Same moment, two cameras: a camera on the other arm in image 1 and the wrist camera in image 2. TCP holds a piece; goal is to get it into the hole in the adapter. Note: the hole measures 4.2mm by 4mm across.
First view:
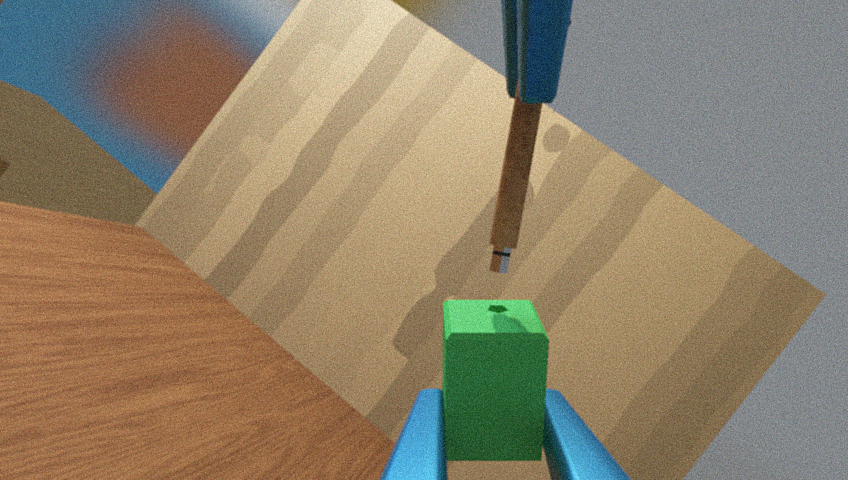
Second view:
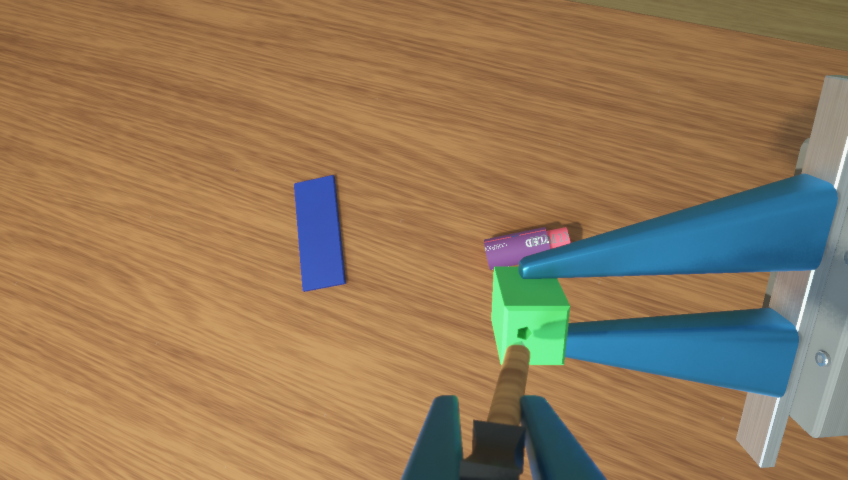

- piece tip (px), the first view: (497,272)
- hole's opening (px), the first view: (497,308)
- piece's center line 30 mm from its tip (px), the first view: (524,123)
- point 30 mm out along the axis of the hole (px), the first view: (503,158)
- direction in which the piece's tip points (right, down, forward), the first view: [-0.17, 0.98, 0.05]
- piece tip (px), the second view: (519,347)
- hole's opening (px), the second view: (524,333)
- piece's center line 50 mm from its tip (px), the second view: (497,449)
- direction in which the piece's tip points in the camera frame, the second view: [0.23, -0.20, 0.95]
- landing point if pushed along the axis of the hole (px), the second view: (515,333)
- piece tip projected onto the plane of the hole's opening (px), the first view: (496,304)
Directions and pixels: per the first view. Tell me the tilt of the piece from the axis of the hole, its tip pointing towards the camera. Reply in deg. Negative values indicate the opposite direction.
15
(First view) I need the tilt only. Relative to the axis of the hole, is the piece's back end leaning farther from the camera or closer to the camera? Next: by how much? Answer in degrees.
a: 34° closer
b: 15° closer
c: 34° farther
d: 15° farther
d
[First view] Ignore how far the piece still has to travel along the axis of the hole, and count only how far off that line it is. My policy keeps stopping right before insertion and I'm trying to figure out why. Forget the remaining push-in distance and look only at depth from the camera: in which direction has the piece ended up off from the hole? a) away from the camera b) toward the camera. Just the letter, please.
a
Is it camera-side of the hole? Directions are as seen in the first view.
No.
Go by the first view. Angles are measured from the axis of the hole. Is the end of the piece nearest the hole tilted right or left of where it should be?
left
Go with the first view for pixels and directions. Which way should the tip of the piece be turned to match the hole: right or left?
Right
